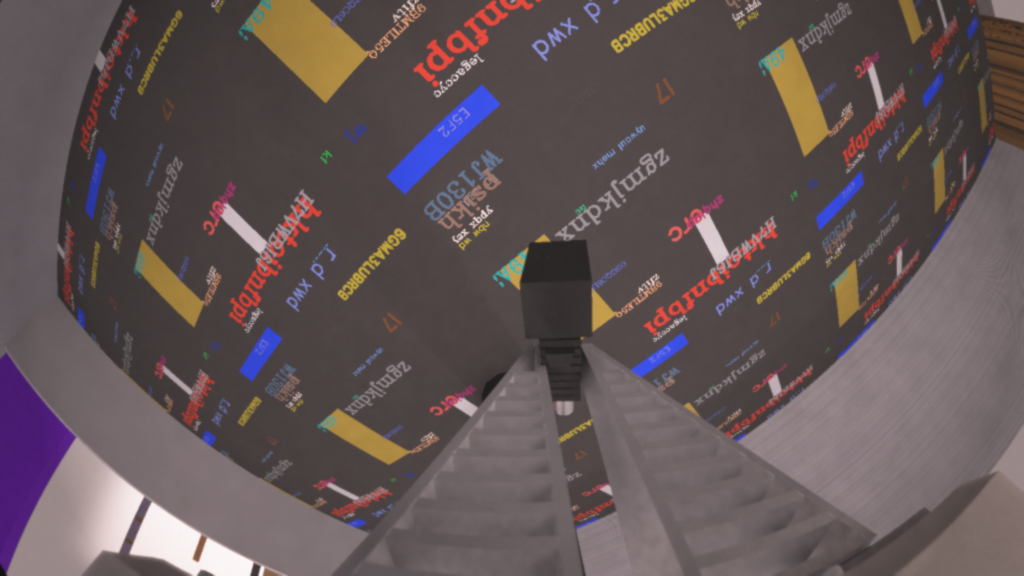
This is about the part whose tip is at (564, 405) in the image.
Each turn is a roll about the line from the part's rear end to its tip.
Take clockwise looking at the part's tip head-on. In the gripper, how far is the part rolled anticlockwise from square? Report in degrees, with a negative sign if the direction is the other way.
7.0
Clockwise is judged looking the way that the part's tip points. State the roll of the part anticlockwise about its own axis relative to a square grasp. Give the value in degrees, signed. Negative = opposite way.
-7.0
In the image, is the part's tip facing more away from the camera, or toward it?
away
